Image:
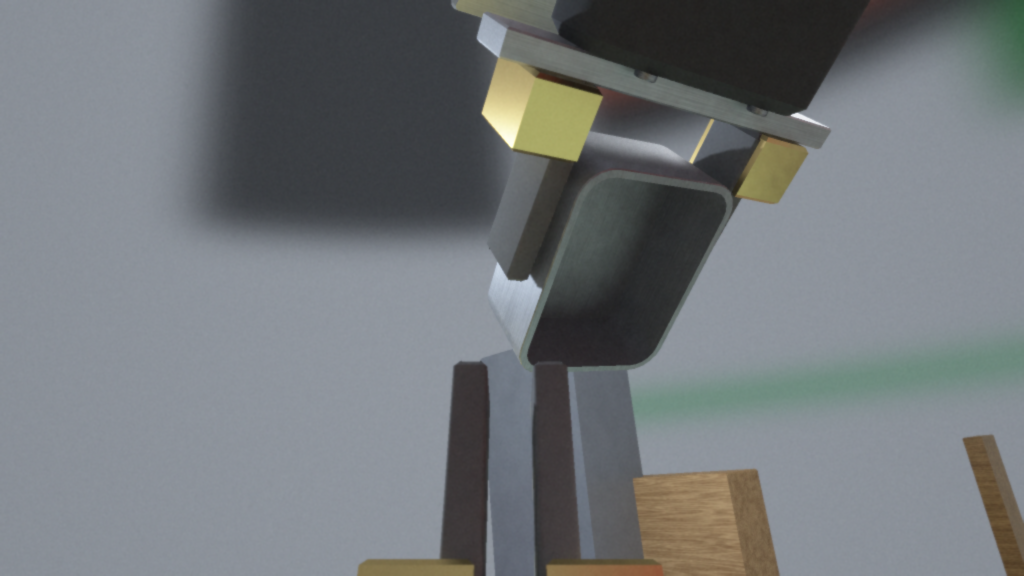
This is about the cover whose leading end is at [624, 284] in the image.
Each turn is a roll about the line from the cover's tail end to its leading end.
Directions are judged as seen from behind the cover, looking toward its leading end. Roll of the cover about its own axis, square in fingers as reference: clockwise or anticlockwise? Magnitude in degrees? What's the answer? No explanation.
Clockwise, 2 degrees
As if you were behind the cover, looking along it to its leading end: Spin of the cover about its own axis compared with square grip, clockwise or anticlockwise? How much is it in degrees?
Clockwise, 2 degrees
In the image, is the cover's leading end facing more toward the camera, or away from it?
Toward
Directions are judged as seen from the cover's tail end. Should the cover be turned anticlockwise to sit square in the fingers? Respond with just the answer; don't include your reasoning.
Yes
